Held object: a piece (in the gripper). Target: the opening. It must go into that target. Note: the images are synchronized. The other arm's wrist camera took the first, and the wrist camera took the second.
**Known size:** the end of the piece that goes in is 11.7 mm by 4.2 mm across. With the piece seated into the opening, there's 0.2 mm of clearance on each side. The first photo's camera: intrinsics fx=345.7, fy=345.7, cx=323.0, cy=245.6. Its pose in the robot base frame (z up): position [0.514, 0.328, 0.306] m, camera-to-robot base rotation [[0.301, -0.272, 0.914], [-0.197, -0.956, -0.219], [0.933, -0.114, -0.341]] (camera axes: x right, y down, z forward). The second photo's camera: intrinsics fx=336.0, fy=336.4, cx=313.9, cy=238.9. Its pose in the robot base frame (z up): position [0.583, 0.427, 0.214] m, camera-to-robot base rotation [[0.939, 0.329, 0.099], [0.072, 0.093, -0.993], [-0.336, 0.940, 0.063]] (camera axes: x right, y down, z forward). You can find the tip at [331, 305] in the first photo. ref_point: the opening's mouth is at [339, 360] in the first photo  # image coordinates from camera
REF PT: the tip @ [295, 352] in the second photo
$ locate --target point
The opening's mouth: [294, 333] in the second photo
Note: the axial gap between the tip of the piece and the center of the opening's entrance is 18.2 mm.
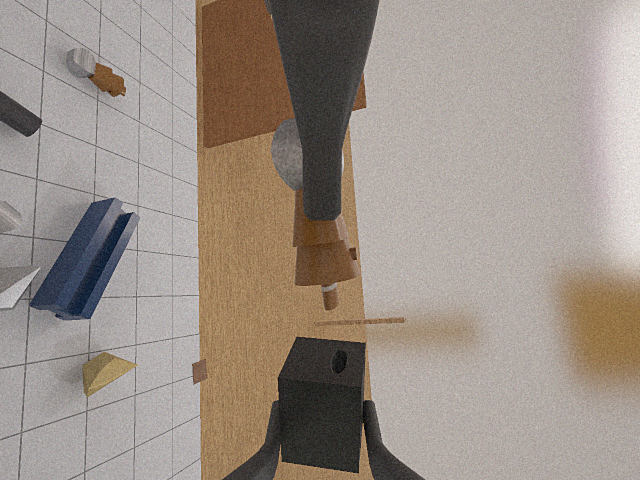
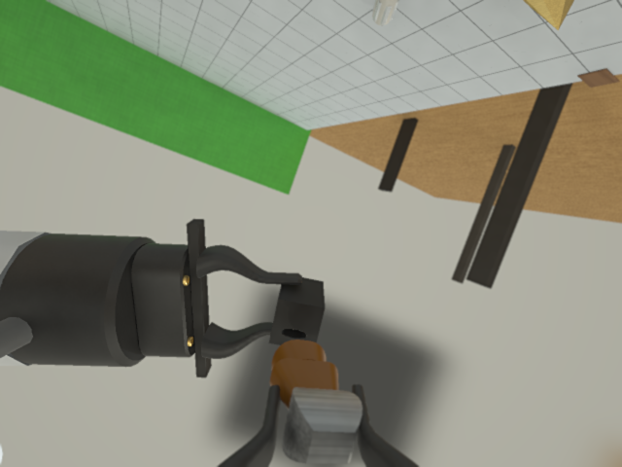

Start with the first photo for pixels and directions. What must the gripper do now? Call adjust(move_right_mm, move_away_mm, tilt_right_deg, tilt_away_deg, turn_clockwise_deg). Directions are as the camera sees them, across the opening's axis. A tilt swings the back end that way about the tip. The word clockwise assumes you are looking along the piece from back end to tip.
adjust(2.4, -1.4, 8, -13, -1)
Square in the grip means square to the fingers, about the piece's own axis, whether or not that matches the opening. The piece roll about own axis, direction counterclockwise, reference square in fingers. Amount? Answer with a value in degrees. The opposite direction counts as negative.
-13
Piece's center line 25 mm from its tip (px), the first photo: [320, 223]
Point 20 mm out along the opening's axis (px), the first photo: [340, 302]
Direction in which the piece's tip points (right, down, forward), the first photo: [0.14, 0.99, 0.06]
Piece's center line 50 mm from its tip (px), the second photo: [326, 435]
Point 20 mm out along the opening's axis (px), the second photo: [291, 359]
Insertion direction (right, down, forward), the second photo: [0.00, -0.28, 0.96]
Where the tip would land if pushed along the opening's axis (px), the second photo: [297, 329]
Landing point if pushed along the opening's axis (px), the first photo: [331, 357]
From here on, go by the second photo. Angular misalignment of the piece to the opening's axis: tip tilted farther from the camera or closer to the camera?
Farther
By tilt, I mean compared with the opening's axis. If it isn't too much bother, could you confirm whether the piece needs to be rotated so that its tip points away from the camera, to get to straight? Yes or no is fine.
No
